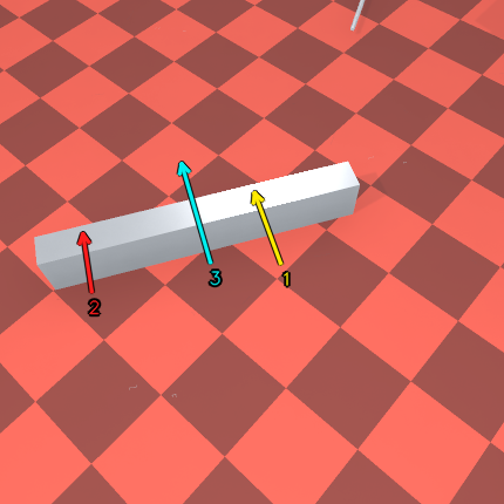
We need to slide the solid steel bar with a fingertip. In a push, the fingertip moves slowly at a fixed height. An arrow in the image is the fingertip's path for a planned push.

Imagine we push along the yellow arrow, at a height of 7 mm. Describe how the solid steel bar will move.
It slides, and turns counterclockwise by about 25° (seen from above).
